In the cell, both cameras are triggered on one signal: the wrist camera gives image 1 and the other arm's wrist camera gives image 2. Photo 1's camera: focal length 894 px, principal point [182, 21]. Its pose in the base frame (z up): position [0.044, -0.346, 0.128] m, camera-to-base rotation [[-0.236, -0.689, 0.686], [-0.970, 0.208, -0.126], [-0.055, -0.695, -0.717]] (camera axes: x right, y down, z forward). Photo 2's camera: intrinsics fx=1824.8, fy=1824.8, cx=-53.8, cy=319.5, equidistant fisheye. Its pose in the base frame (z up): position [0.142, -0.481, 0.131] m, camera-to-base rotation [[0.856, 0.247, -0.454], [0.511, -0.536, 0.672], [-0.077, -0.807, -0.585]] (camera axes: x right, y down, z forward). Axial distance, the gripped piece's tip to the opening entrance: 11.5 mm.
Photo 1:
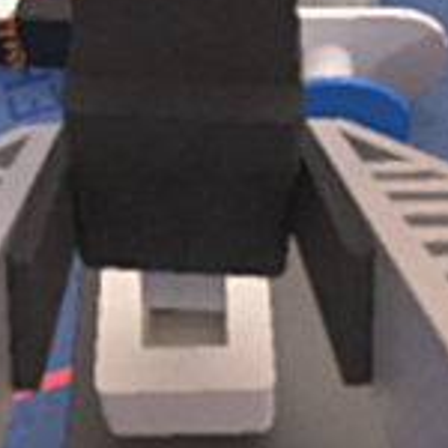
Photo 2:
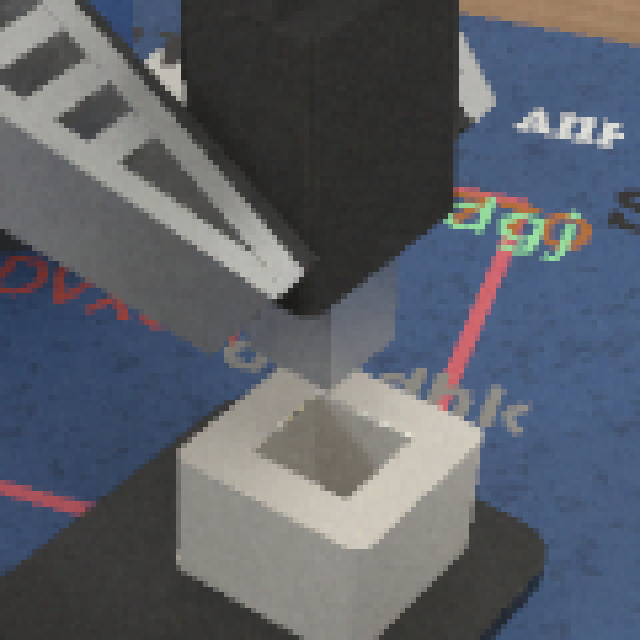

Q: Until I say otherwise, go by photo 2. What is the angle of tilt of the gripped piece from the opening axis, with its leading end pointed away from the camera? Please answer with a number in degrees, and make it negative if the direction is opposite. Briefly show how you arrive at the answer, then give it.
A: Leading end at [320, 346]
30 mm back along its center line: [323, 65]
If it were straight, that would be at [334, 58]
The difference has a component of 7.6 px nearer to the camera
At about 5.64 px/mm, that's 7.6 / 5.64 = 1.3 mm
Its top leans asin(1.3 / 30) = 2° that way, so its leading end points further from the camera
Answer: 2

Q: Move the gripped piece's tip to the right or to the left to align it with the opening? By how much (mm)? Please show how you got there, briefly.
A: Leading end at [320, 346], opening at [332, 443]
Gap along the axis ≈ 11.5 mm
Pushed straight in, it lands at [315, 441]
Its miss has a component of 17.3 px to the left
Scale that way ≈ 10.33 px/mm
Offset = 17.3 / 10.33 = 1.7 mm
Answer: 1.7 mm right

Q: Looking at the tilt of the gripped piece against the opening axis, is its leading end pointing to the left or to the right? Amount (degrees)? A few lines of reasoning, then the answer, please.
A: Leading end at [320, 346]
30 mm back along its center line: [323, 65]
If it were straight, that would be at [334, 58]
The difference has a component of 9.9 px to the left
At about 11.97 px/mm, that's 9.9 / 11.97 = 0.8 mm
Its top leans asin(0.8 / 30) = 2° that way, so its leading end points to the right
Answer: 2° right

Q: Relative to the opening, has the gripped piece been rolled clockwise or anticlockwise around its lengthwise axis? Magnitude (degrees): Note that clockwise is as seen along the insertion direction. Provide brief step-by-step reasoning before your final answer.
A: Across its leading end, its midline runs from [282, 326] to [360, 366]
Matched to the opening, that would run from [280, 327] to [362, 365]
So it's rolled about 4° clockwise
Answer: 4° clockwise
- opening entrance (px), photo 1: [184, 305]
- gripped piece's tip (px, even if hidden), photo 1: [185, 272]
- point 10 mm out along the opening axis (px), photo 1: [179, 267]
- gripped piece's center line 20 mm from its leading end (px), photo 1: [185, 177]
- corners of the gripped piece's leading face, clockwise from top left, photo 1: [150, 236], [225, 240], [222, 310], [143, 306]
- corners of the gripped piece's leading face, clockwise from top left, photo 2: [250, 350], [313, 302], [390, 342], [328, 392]
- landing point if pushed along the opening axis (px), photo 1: [190, 316]

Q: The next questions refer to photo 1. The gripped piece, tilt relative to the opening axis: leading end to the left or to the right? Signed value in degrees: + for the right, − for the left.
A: -3
